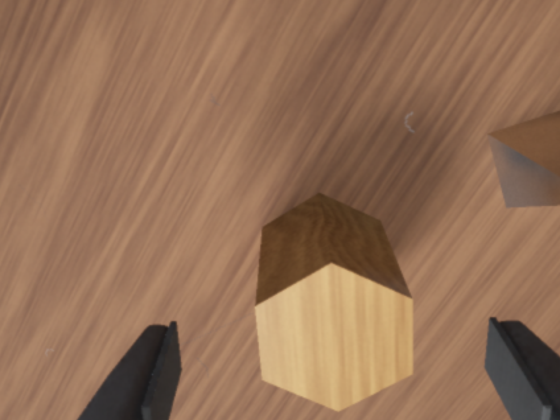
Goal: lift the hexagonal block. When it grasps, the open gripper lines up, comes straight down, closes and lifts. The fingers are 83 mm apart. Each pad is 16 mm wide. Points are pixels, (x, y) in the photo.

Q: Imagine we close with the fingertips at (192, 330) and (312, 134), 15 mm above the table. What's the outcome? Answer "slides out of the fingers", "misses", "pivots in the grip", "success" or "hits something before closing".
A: slides out of the fingers
